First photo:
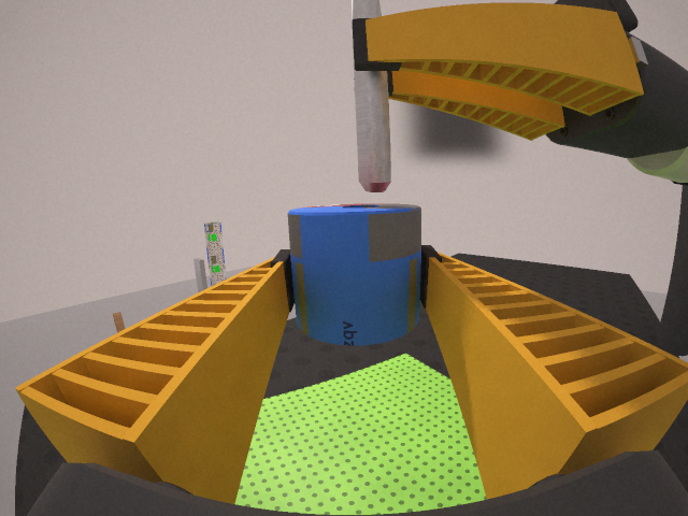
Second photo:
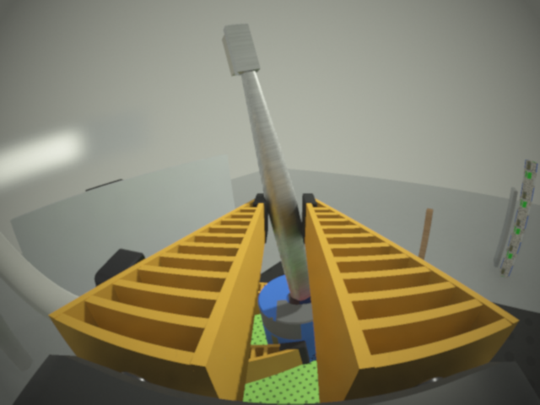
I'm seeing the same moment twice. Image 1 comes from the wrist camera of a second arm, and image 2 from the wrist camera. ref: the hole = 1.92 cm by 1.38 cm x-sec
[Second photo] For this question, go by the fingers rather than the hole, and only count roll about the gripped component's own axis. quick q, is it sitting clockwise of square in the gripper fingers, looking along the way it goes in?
no
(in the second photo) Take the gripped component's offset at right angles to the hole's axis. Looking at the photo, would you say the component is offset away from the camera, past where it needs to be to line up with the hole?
No
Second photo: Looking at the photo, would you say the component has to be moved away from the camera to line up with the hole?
Yes
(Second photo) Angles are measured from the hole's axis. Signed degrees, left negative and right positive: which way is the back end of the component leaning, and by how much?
-7°
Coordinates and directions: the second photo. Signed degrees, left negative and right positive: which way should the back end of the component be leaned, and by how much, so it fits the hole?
+7°
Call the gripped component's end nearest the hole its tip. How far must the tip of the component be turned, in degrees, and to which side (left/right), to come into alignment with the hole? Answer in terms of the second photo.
7 degrees, left
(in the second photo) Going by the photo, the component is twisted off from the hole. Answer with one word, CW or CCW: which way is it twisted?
CCW
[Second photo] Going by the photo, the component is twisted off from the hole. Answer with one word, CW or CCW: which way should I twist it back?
CW
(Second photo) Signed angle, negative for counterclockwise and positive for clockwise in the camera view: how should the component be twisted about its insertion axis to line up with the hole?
27°
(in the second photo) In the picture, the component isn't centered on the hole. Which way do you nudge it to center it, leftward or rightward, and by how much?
Leftward, 1.5 mm
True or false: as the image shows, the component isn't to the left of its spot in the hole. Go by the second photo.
True
